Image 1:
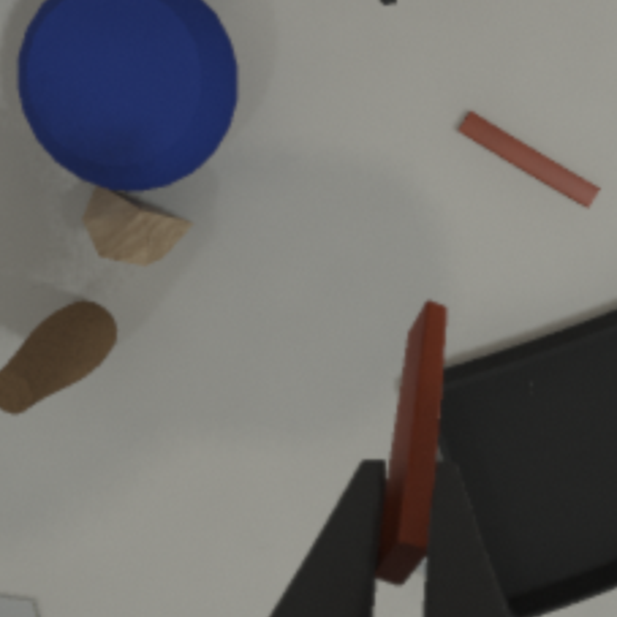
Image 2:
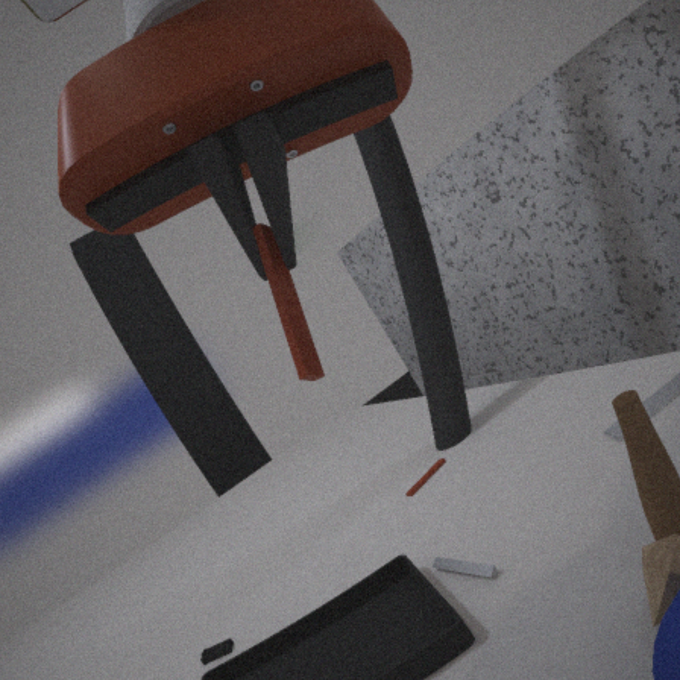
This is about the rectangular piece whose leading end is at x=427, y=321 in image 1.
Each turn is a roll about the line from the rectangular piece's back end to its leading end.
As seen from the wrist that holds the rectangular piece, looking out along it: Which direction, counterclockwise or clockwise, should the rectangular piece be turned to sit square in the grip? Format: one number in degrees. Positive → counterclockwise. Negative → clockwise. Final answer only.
+25.0
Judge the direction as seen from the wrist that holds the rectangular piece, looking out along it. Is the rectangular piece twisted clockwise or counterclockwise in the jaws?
clockwise
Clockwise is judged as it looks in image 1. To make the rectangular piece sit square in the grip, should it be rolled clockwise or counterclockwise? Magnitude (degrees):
counterclockwise, 25.0°
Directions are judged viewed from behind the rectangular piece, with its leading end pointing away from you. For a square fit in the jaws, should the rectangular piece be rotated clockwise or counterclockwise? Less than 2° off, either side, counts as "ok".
counterclockwise
